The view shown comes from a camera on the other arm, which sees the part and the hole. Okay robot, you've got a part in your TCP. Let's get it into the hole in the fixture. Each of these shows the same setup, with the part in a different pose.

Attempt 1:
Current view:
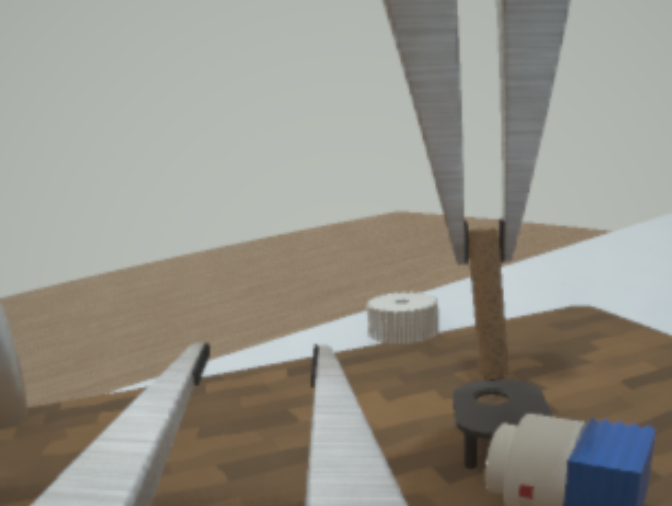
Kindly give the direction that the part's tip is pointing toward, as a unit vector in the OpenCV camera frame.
[0.14, 0.95, 0.28]

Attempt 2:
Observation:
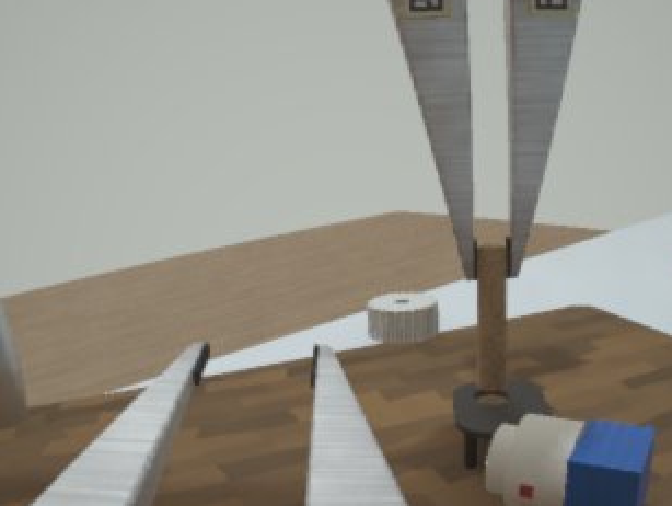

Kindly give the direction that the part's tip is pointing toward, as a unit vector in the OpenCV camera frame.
[0.07, 0.96, 0.28]

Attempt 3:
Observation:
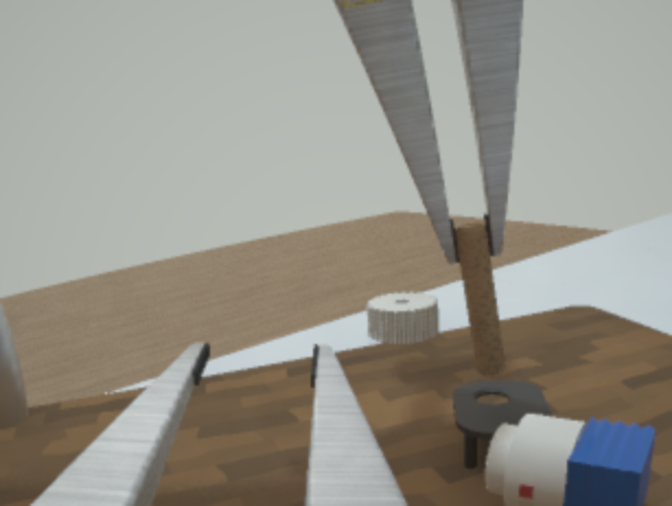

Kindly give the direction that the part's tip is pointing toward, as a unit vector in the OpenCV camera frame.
[0.20, 0.94, 0.27]

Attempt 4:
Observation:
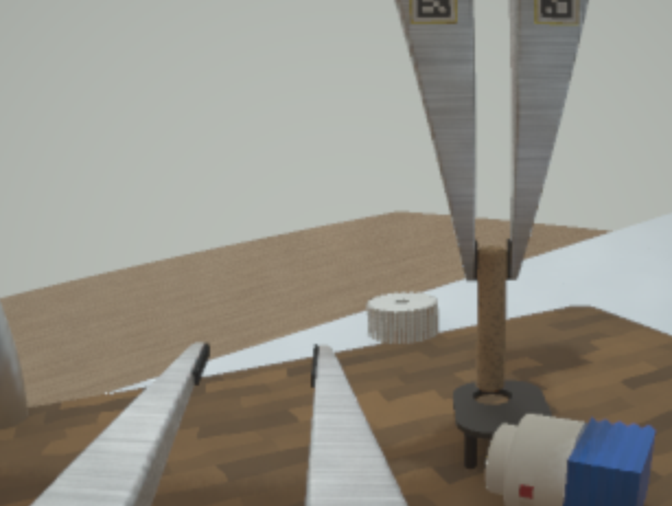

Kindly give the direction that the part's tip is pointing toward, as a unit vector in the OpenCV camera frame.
[0.05, 0.95, 0.29]

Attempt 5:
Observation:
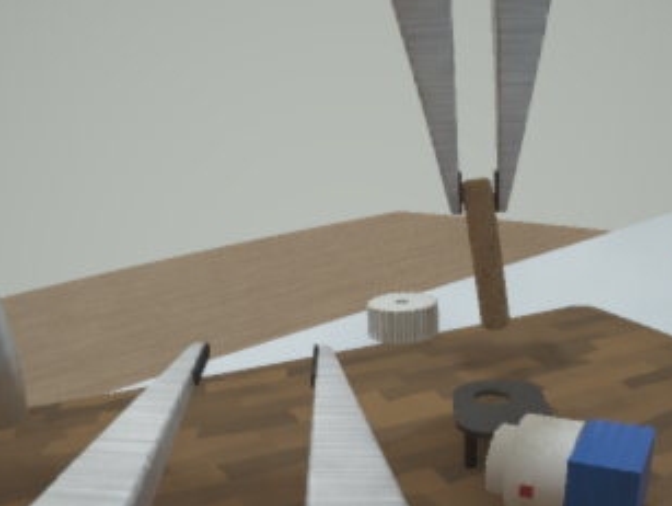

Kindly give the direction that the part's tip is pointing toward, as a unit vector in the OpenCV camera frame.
[0.18, 0.95, 0.27]

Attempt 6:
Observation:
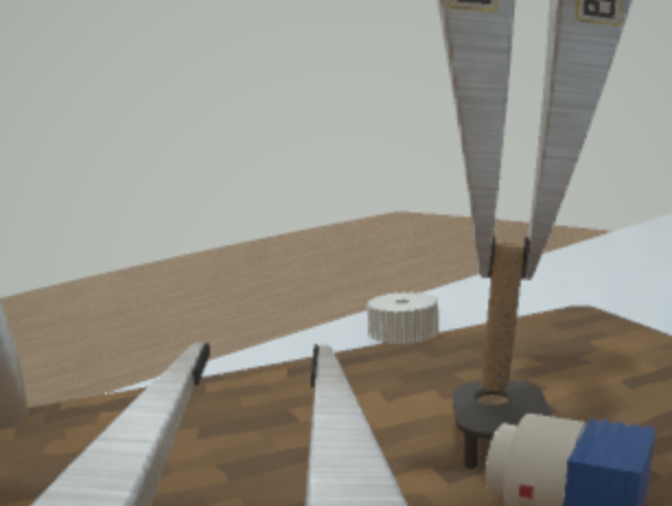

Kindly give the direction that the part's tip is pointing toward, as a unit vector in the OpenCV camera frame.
[-0.03, 0.95, 0.31]

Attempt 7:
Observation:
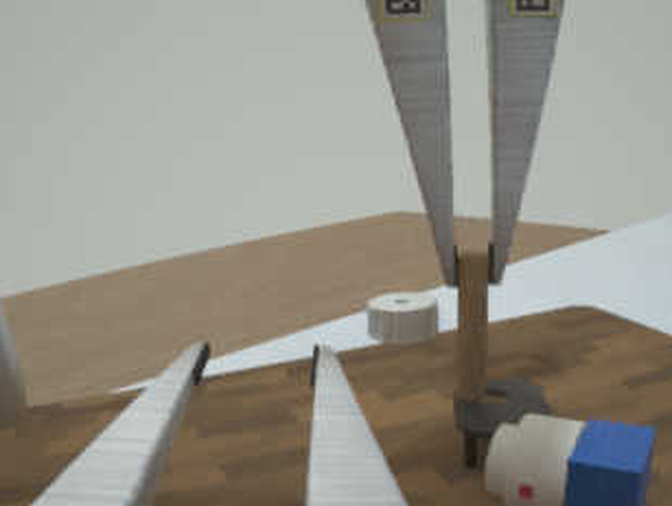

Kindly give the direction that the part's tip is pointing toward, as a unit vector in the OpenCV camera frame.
[0.03, 0.96, 0.28]

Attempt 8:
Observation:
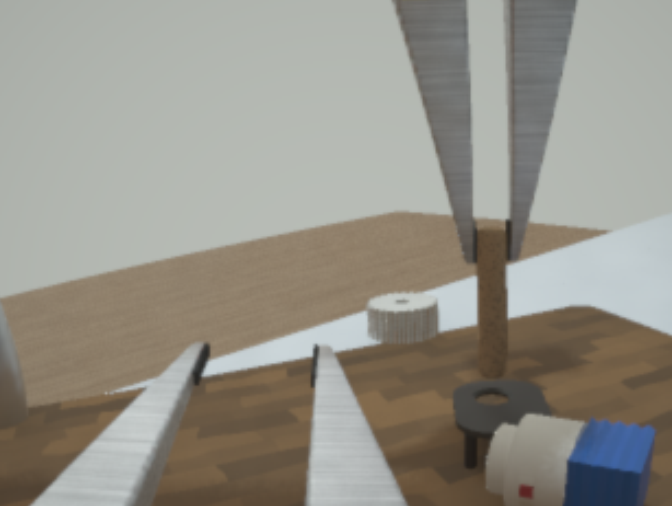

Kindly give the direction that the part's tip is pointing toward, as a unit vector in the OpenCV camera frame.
[0.07, 0.96, 0.28]
